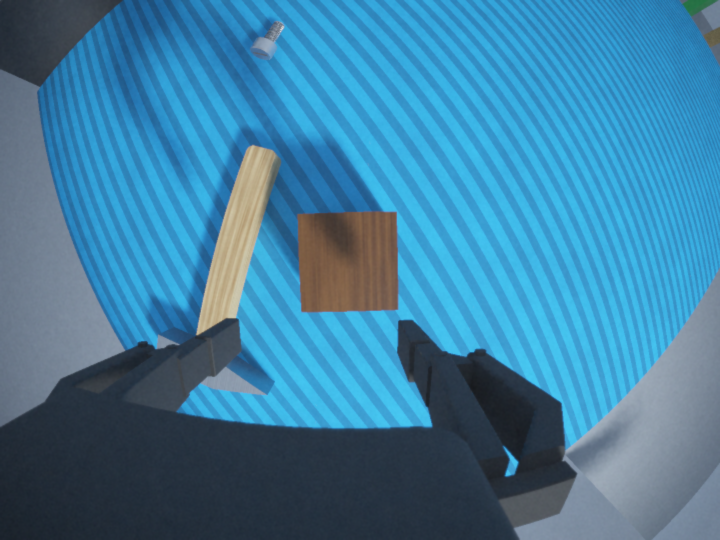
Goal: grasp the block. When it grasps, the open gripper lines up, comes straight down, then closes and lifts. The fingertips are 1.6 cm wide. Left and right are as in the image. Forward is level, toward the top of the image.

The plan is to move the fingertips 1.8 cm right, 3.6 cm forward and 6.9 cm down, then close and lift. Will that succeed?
Yes.

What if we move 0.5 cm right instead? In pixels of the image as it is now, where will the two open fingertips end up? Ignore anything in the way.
(248, 335) and (406, 337)

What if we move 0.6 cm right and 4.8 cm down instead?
(272, 315) and (396, 316)

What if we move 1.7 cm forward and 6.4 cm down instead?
(269, 288) and (385, 288)

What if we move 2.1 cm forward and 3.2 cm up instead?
(213, 308) and (408, 310)

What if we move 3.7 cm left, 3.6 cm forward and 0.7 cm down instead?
(185, 268) and (327, 268)

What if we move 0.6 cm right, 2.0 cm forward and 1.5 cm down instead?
(257, 294) and (405, 295)

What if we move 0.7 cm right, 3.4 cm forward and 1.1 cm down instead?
(255, 270) and (408, 270)

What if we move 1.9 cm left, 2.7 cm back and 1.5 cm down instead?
(224, 367) and (360, 373)
